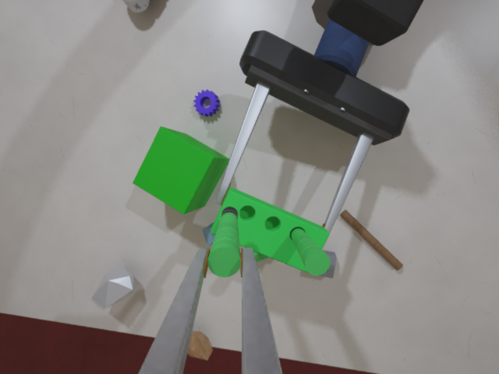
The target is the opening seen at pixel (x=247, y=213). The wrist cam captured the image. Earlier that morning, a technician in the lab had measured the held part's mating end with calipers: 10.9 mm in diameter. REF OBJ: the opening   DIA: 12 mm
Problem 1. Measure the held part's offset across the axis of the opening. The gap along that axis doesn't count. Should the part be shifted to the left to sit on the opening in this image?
No
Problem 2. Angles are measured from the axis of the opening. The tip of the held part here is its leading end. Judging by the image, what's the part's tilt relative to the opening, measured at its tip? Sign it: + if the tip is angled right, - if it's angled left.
2°
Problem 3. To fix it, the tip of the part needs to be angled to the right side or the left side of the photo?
It needs to be angled to the left side.
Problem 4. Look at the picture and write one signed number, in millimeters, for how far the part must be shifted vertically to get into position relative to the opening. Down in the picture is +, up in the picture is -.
+6.4 mm
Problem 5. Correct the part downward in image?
Yes
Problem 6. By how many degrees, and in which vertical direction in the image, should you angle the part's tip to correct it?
6° down
